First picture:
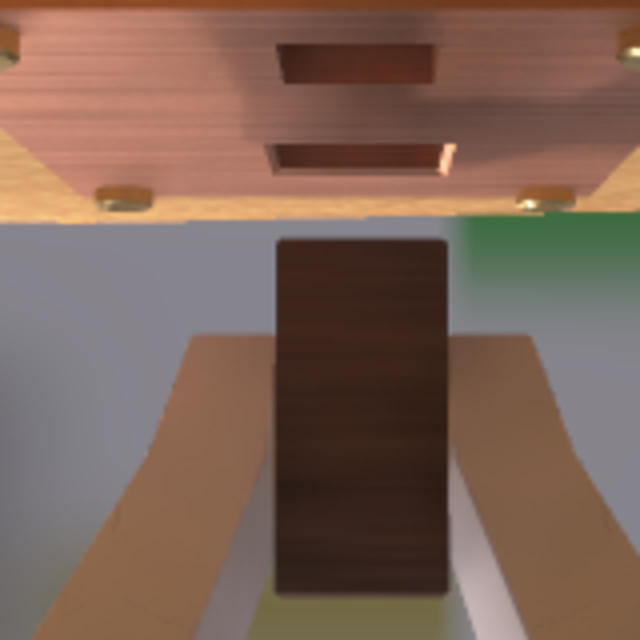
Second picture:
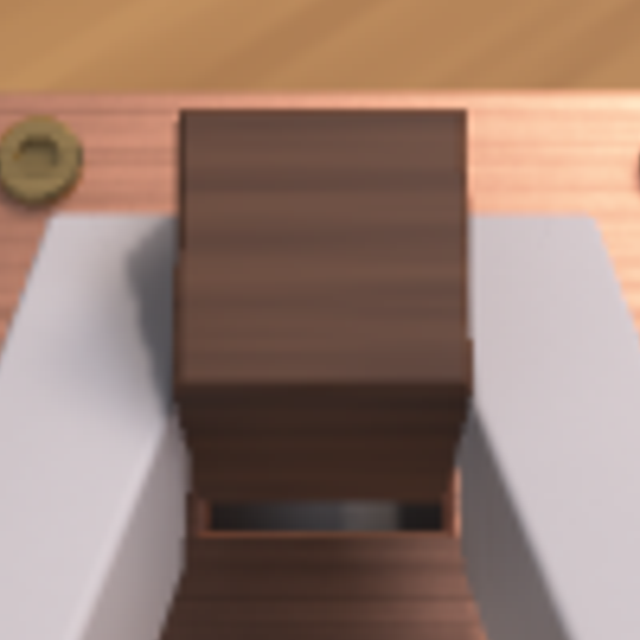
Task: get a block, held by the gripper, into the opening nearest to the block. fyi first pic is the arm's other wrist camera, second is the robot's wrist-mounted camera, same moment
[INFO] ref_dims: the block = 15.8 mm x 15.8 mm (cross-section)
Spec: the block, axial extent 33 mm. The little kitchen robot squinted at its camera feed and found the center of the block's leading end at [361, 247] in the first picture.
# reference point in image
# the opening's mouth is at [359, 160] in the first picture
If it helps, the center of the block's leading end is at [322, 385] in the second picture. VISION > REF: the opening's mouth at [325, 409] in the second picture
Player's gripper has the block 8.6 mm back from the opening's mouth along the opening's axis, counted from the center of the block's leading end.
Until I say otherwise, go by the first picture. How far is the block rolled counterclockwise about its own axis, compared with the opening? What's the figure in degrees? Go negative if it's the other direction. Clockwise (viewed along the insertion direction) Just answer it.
0
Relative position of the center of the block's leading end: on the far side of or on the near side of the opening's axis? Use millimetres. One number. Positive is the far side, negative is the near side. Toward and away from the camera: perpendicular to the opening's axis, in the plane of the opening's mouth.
-0.2
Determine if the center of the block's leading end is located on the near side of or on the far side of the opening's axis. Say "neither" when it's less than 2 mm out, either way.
neither
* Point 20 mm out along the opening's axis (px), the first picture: [359, 364]
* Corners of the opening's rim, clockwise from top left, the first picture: [270, 144], [447, 144], [438, 175], [280, 175]
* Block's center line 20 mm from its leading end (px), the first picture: [361, 454]
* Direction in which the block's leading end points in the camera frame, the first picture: [0.00, -0.99, 0.12]
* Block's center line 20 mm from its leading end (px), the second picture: [322, 307]
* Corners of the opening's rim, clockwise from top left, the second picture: [209, 295], [441, 295], [445, 527], [205, 527]
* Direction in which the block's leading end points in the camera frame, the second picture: [0.00, 0.34, 0.94]
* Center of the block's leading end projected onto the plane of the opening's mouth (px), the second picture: [322, 413]
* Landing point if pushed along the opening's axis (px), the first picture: [361, 160]
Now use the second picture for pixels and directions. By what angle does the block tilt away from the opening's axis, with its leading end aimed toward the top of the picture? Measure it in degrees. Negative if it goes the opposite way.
0
